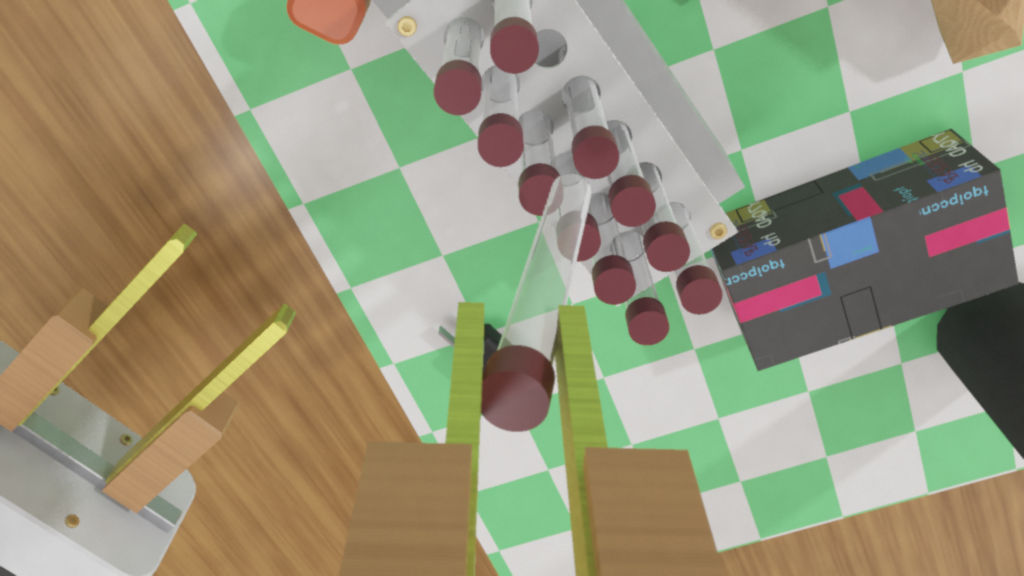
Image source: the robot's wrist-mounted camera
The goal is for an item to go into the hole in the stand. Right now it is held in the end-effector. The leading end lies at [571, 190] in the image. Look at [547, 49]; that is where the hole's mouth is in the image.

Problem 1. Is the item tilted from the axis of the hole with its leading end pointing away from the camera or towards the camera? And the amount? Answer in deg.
away, 4°
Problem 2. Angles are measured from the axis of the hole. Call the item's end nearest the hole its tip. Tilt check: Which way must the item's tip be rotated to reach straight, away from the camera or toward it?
The tip must be rotated 4° toward the camera.
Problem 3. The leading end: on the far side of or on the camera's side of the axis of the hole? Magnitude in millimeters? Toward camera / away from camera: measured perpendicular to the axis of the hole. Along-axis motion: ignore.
far side, 19.3 mm
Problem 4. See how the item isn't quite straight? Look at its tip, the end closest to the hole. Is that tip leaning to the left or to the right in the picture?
Right
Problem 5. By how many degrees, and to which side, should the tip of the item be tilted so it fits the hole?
9° to the left
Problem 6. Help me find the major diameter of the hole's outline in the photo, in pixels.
41 px
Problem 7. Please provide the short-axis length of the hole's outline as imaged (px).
39 px
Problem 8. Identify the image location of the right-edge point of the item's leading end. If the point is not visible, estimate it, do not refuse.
[589, 188]
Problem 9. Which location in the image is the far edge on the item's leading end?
[574, 207]
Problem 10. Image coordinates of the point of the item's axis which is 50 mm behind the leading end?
[548, 274]
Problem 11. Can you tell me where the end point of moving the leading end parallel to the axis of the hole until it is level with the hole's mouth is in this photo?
[557, 103]
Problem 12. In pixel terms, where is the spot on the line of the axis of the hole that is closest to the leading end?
[559, 125]
